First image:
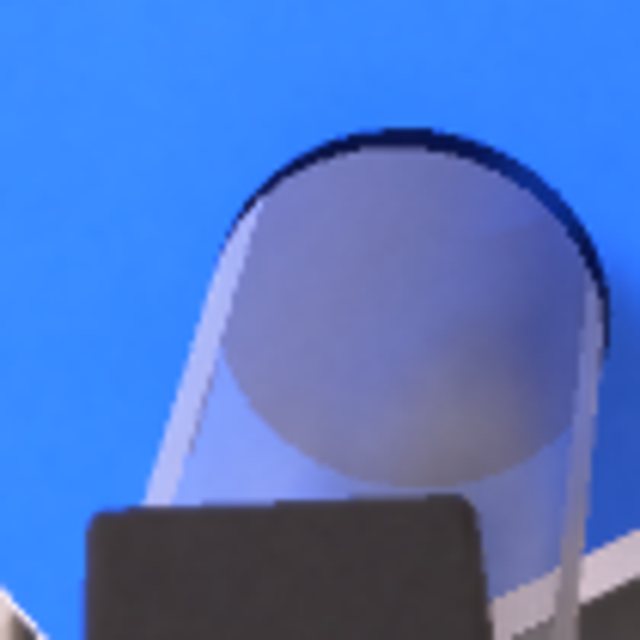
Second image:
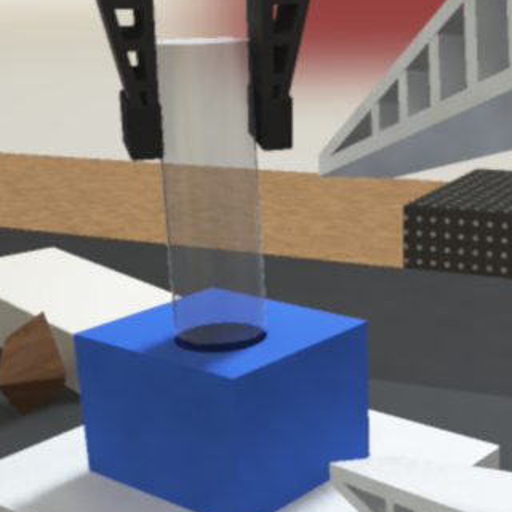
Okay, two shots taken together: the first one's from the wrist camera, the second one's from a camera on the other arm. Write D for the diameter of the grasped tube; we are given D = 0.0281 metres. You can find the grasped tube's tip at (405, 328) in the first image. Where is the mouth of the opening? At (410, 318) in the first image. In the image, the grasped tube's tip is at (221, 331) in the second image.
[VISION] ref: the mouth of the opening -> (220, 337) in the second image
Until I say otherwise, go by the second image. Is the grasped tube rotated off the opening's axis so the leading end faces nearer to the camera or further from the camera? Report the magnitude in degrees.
0.3 degrees nearer
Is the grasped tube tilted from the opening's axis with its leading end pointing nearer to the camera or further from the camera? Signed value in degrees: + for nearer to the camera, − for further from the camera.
+0.3
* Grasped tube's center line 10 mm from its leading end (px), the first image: (391, 402)
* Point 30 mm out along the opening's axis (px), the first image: (365, 557)
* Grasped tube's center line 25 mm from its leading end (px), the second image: (215, 252)
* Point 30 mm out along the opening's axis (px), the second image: (214, 242)
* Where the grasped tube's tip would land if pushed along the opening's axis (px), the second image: (221, 336)
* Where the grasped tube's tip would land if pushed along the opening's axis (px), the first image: (408, 315)
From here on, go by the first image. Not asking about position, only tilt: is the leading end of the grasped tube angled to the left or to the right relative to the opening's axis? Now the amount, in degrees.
0.3 degrees right
